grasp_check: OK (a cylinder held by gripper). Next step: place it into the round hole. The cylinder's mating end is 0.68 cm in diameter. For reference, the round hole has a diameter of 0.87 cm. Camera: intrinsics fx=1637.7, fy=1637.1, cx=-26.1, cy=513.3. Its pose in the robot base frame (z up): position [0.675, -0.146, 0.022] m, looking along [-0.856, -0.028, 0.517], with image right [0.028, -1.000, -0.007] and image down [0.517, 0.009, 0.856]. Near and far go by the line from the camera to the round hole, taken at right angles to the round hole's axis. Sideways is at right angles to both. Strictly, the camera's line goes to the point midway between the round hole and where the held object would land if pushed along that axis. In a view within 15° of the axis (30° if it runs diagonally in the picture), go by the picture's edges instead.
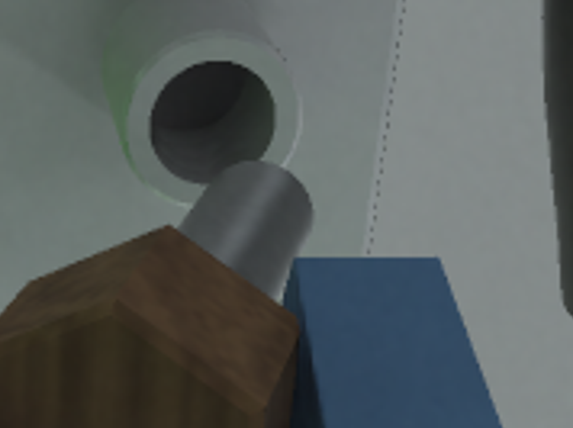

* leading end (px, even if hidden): x=257, y=213
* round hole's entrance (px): x=212, y=123
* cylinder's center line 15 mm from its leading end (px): x=199, y=308
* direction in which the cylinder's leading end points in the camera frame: [0.34, -0.48, 0.81]
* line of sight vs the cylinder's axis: 22°
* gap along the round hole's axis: 17.2 mm
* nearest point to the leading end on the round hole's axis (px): x=257, y=214
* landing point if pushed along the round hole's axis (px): x=213, y=123
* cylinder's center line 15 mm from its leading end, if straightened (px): x=309, y=318
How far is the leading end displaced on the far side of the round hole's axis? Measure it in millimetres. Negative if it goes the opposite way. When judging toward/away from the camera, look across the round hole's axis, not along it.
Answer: 0.0
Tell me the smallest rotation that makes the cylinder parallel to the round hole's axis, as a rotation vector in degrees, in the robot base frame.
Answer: [0, 0, -22]
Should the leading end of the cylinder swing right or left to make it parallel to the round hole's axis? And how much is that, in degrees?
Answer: 19° left
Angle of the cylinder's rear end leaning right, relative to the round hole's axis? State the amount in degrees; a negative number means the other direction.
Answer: -19
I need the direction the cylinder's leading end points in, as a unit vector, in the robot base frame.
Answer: [-0.93, -0.37, 0.01]
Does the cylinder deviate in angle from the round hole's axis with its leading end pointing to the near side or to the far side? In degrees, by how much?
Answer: 11° to the far side
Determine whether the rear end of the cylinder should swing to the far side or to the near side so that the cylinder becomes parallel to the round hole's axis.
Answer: far side
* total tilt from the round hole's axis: 22°
